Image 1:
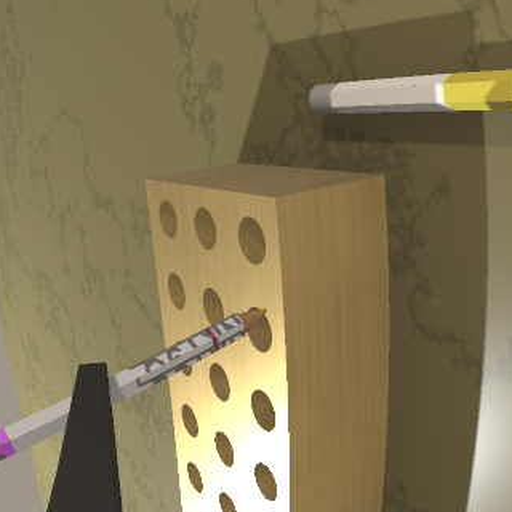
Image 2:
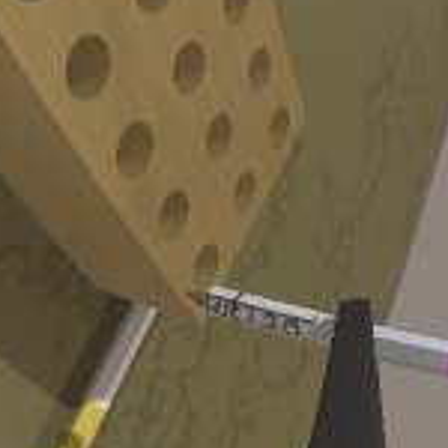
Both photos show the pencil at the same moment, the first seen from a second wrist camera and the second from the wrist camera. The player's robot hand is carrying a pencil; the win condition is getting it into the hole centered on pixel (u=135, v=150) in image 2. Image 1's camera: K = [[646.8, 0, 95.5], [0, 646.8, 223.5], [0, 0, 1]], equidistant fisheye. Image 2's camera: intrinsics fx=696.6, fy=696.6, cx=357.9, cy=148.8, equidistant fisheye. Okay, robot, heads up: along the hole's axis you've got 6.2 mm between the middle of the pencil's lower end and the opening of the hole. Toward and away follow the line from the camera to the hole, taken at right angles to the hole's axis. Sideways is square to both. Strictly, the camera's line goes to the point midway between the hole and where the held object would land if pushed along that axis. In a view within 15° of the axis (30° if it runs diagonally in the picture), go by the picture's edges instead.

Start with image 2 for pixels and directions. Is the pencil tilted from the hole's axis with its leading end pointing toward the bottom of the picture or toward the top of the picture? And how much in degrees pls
down, 2.6°
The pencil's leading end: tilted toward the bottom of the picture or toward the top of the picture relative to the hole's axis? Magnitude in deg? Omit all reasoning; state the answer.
down, 2.6°
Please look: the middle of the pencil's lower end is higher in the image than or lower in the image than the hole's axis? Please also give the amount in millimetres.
lower, 28.5 mm
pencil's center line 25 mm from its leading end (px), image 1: (184, 354)
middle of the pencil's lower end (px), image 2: (184, 292)
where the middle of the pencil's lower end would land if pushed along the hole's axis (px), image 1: (286, 303)
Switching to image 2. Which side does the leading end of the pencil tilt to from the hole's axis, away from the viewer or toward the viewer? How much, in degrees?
away, 10.7°
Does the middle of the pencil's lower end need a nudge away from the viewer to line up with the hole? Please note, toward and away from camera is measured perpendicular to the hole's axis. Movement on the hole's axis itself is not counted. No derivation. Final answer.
no
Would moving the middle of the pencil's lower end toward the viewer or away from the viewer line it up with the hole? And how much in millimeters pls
toward, 27.5 mm
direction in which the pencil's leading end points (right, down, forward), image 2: [-0.88, -0.09, 0.47]
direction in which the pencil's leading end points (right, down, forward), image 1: [0.88, -0.37, 0.31]
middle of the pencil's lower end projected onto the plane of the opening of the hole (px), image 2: (164, 285)
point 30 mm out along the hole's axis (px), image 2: (253, 178)
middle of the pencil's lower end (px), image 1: (266, 309)
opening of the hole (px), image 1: (263, 410)
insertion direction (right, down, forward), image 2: [-0.93, -0.19, 0.31]
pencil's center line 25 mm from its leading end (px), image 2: (265, 314)
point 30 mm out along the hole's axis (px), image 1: (172, 442)
